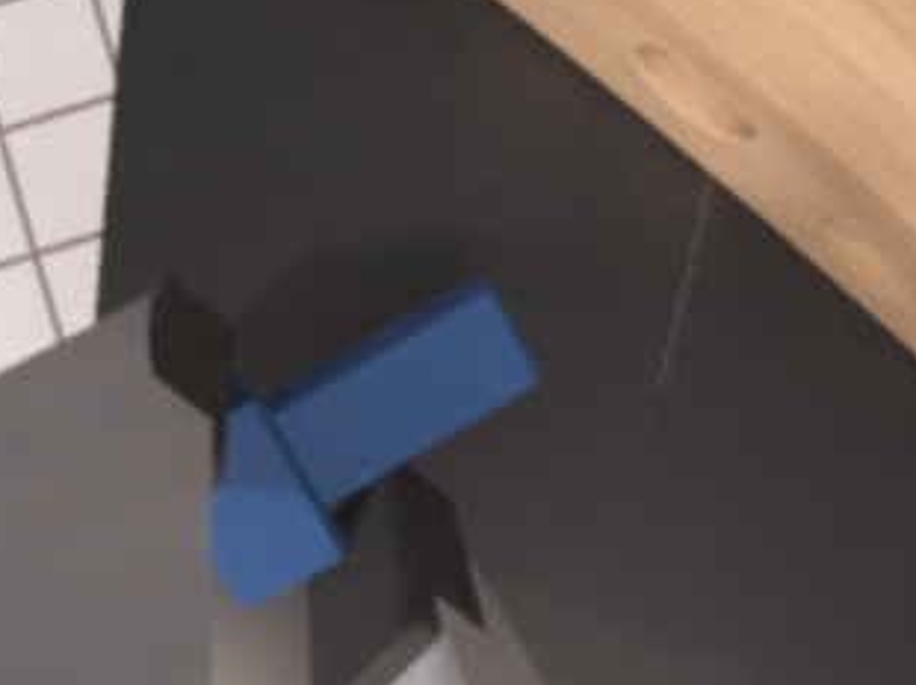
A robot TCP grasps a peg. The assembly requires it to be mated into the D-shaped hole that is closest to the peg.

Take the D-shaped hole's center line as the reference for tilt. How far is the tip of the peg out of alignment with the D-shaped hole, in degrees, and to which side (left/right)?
21 degrees, right
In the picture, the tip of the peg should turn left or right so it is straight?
left
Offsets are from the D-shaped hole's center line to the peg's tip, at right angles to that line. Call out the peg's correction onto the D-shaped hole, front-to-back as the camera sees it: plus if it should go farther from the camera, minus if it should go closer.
-3.4 mm
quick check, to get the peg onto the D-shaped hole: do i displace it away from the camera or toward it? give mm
toward the camera, 3.4 mm
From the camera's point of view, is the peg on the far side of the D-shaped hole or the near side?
The far side
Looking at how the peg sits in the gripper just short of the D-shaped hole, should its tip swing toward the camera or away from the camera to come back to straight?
Its tip should swing 3° toward the camera.
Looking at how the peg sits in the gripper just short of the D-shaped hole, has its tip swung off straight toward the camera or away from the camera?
Its tip has swung 3° away from the camera.
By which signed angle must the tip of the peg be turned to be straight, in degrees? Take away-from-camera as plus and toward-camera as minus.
-3°
